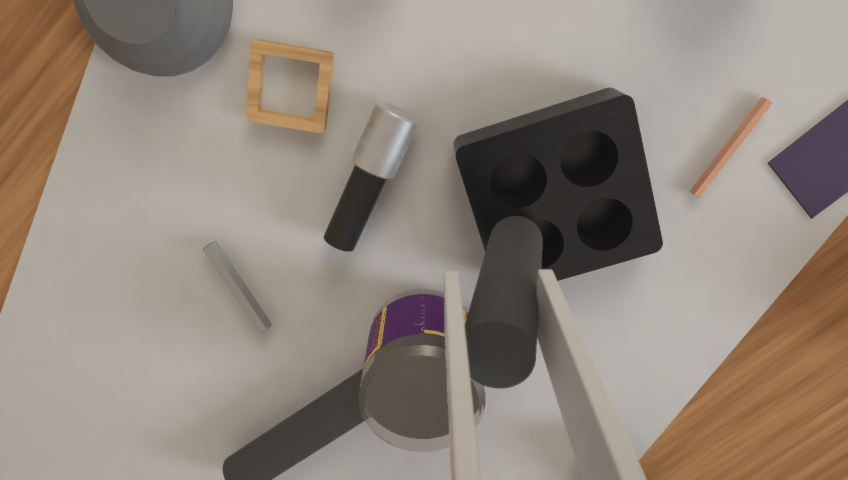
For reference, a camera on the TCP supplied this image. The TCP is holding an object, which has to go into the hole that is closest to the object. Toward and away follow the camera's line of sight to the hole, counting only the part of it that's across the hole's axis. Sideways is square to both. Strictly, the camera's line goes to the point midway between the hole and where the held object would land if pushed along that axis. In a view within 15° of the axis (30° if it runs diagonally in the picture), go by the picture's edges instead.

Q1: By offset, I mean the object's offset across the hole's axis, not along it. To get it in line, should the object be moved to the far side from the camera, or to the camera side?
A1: To the far side from the camera, 4.5 mm.

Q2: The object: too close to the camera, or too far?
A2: Too close

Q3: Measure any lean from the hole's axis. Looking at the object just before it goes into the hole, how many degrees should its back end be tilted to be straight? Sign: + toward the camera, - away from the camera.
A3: -4.4°

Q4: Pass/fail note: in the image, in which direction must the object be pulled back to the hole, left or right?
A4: Right

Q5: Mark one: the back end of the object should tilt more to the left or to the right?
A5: right

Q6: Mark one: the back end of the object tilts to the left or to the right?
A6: left
